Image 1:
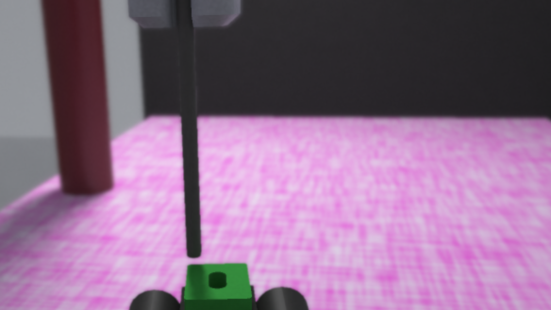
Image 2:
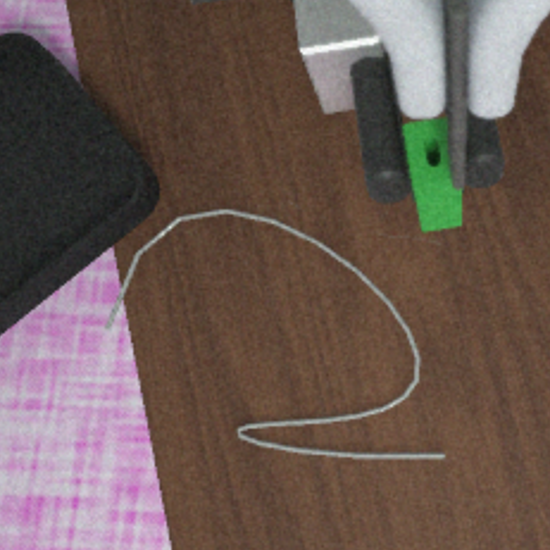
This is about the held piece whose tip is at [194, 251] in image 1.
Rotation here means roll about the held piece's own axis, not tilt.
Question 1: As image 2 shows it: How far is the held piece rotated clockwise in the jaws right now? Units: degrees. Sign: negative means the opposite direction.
-9.8
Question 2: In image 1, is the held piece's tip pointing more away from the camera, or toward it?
away
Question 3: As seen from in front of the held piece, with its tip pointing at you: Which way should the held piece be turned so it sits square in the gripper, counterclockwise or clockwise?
counterclockwise
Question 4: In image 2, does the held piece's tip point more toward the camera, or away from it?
away
